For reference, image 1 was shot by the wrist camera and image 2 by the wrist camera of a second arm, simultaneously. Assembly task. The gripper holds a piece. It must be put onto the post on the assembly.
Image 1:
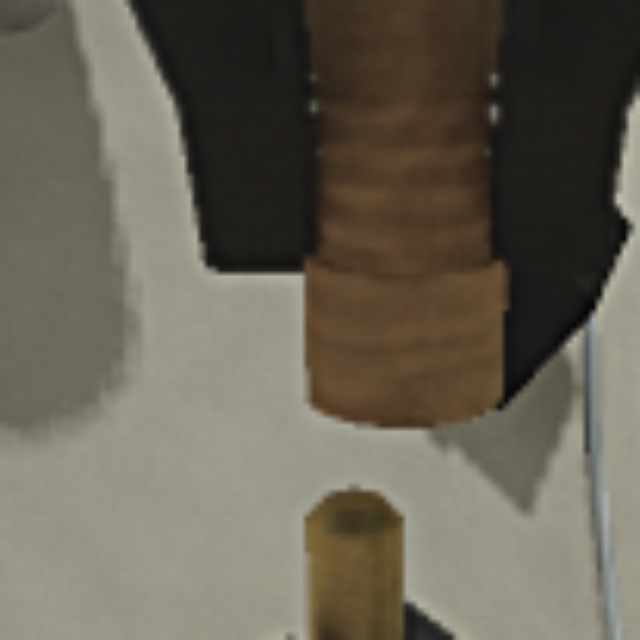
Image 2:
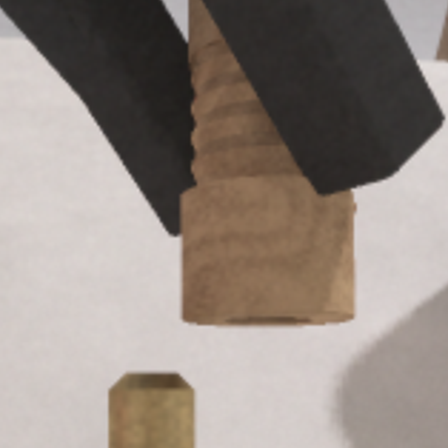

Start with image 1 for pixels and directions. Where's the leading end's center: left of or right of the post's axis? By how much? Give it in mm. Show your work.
Leading end at [404, 399], post at [353, 499]
Gap along the axis ≈ 4.9 mm
Pushed straight on, it lands at [404, 456]
Its miss has a component of 50.7 px right
Scale that way ≈ 12.12 px/mm
Offset = 50.7 / 12.12 = 4.2 mm
Final answer: Right, 4.2 mm
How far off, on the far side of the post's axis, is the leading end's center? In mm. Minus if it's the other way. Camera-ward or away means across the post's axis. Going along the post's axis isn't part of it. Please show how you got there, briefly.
Image 1: leading end at [404, 399], post at [353, 499]
Image 2: leading end at [267, 320], post at [151, 372]
Let g be the gap along the axis, d the offset away from image 1's camera, and s the offset to the right in image 1
s ≈ 4.2 mm
In image 1 it looks 8.1 mm out along the axis: 0.94 g + 0.34 d - 0.01 s = 8.1
In image 2 it looks 10.9 mm across the axis (right is positive): 0.83 d + 0.56 s = 10.9
Solving: g = 4.9 mm, d = 10.3 mm
Final answer: 10.3
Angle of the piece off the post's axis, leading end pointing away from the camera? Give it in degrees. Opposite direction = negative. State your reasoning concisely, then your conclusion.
If it were straight, the piece would be seen about 73° from end-on
It's seen about 73° from end-on
Its tail end leans 73 - 73 = 0°
Final answer: 0
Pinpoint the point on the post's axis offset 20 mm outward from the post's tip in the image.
[350, 238]
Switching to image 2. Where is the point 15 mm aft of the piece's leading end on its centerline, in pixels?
[265, 165]
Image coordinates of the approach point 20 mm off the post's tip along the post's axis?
[151, 157]
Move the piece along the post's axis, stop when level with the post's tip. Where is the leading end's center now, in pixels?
[267, 372]
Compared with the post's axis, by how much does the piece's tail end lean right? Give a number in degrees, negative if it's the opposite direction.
0
